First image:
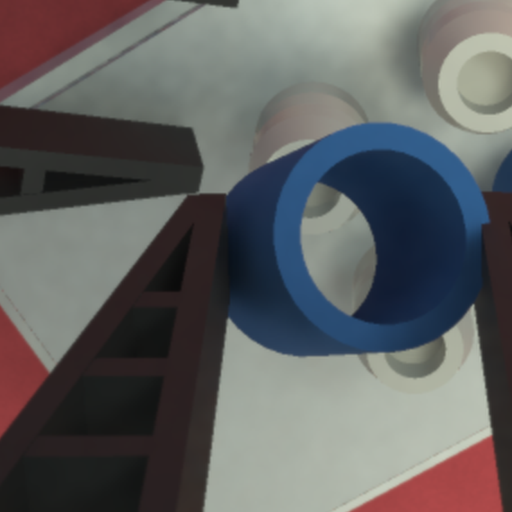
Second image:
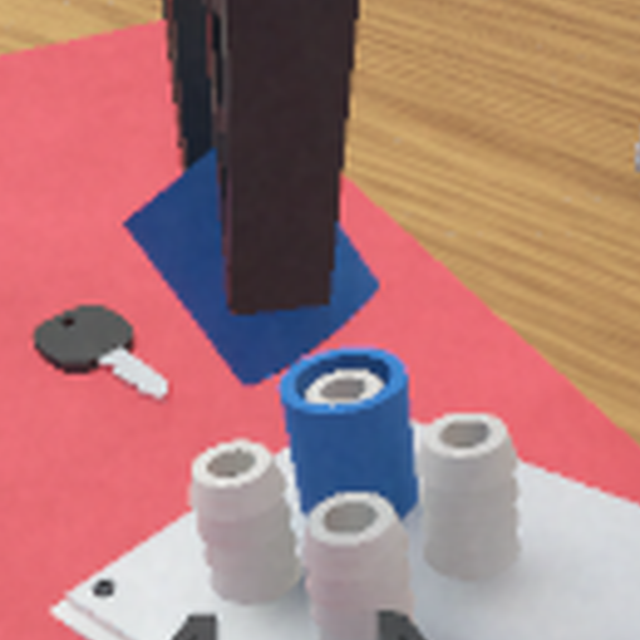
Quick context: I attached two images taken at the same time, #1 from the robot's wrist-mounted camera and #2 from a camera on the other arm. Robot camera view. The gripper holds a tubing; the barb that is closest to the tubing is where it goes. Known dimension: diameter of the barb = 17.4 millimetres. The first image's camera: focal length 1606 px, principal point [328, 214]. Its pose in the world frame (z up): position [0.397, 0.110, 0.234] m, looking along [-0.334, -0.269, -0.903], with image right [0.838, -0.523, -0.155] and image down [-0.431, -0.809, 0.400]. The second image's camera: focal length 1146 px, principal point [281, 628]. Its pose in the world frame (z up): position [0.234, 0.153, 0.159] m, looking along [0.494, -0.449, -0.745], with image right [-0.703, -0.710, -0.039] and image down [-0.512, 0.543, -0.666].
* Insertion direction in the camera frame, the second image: [0.16, 0.74, 0.65]
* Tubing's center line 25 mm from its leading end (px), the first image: [379, 237]
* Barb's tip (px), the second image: [350, 517]
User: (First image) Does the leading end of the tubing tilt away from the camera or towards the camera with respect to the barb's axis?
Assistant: Away
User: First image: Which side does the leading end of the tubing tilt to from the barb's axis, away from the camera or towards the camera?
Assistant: Away
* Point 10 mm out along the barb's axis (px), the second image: [342, 464]
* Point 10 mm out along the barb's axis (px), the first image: [307, 211]
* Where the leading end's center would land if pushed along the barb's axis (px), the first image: [310, 175]
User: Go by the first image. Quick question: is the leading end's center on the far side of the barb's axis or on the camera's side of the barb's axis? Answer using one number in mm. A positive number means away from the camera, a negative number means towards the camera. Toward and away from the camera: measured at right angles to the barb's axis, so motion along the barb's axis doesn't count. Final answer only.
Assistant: -2
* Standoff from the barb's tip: 32 mm
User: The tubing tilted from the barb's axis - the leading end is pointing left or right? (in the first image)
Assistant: Left
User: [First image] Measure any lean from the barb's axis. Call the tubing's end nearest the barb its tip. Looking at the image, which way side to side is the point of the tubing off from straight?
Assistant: Left
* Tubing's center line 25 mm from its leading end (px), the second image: [199, 177]
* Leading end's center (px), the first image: [304, 256]
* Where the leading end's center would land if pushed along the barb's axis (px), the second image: [339, 520]
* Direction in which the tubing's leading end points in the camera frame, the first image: [-0.32, 0.10, 0.94]
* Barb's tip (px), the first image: [309, 187]
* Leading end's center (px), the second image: [310, 335]
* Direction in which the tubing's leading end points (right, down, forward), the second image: [0.59, 0.74, 0.33]
